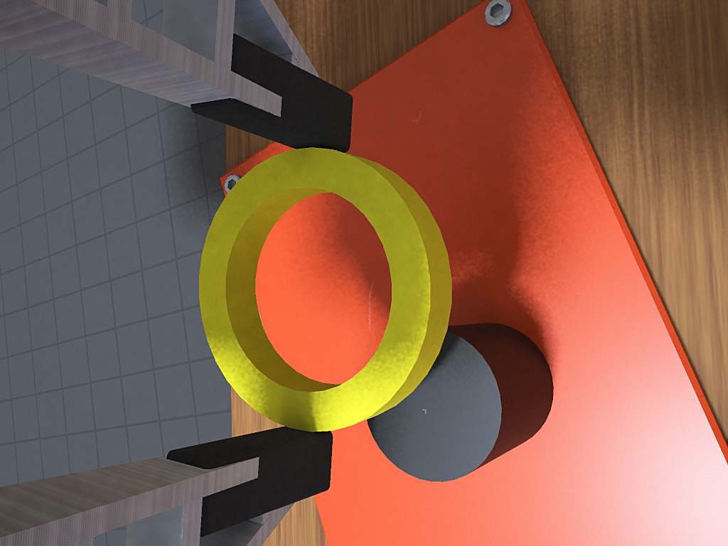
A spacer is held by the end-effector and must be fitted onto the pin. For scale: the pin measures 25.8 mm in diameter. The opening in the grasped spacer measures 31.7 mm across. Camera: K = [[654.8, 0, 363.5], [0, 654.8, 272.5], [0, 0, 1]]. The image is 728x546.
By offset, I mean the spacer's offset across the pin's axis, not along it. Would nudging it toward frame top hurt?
Yes

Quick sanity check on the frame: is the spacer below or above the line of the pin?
Above

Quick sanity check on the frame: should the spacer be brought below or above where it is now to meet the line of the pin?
Below

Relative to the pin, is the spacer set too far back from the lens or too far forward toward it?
Too far back from the lens, 9.5 mm.

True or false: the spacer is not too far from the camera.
False

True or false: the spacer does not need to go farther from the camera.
True

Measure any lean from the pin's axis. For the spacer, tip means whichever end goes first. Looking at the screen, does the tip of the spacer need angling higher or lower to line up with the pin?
Lower
